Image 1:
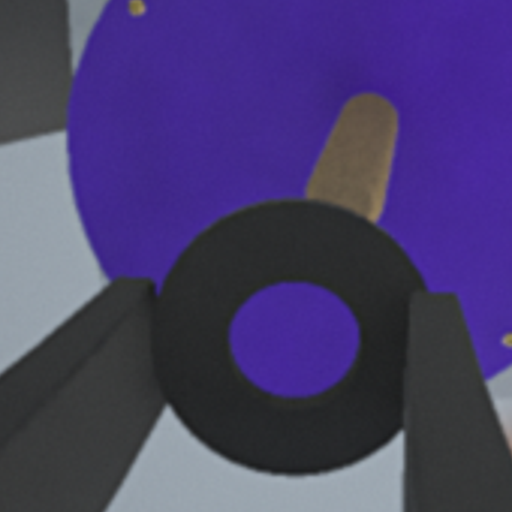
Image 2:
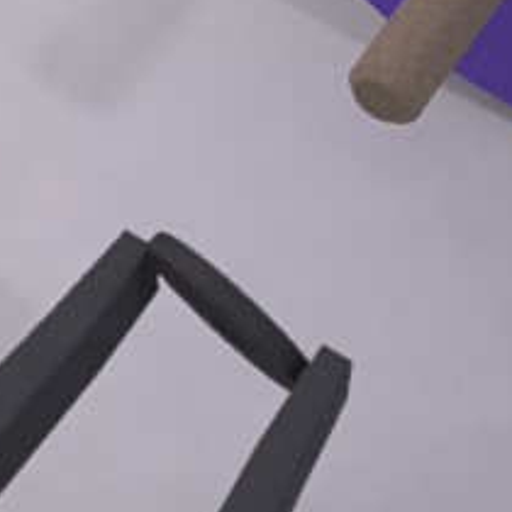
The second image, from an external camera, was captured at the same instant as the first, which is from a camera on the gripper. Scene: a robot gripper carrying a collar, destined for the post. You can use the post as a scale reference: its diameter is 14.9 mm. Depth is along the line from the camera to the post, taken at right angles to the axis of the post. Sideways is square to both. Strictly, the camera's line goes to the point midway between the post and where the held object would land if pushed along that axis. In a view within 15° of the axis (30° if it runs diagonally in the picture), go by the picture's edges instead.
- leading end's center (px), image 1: [294, 337]
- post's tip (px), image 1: [342, 202]
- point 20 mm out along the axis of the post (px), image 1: [328, 249]
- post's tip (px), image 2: [378, 101]
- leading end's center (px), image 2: [237, 304]
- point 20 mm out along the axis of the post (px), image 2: [321, 180]
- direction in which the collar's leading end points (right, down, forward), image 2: [0.68, -0.72, 0.14]
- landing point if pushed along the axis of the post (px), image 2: [381, 106]
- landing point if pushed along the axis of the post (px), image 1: [339, 197]

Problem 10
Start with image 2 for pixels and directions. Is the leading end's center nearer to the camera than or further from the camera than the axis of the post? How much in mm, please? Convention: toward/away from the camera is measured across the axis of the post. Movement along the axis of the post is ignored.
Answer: further, 0.8 mm

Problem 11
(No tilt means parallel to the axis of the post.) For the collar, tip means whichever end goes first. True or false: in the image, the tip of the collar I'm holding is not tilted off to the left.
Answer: True

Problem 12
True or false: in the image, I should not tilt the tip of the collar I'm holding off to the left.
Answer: False

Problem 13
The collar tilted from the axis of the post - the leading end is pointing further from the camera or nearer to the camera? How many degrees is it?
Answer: nearer, 17°

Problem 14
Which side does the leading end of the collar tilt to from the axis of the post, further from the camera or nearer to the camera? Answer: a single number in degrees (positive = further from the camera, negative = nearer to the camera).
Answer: -17

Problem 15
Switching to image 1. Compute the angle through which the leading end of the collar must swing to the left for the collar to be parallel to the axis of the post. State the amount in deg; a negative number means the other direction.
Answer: -6

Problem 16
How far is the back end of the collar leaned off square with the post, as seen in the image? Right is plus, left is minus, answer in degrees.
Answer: 6°
